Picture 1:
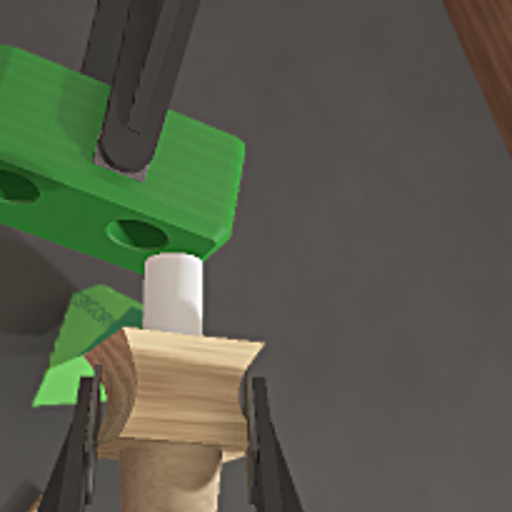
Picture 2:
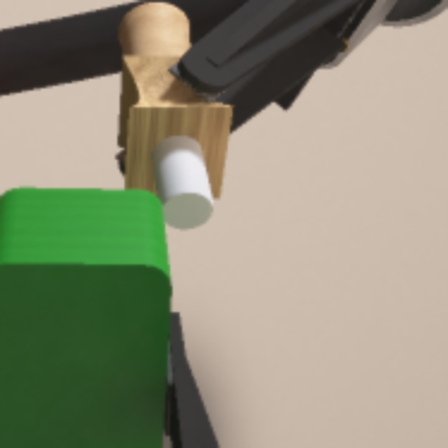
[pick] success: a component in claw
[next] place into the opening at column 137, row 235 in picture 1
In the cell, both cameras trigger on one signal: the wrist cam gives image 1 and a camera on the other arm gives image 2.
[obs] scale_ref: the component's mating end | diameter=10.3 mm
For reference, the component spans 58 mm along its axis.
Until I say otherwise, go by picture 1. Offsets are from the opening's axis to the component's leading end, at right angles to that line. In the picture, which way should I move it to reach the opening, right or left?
left

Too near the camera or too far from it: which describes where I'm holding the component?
Too near the camera.

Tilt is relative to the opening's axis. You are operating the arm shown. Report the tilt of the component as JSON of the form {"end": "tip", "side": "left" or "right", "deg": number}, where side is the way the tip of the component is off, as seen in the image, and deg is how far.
{"end": "tip", "side": "left", "deg": 10.6}

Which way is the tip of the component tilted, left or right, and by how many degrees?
Left, 10.6 degrees

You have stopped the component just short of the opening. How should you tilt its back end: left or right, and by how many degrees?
Left, 10.6°

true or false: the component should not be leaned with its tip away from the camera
false
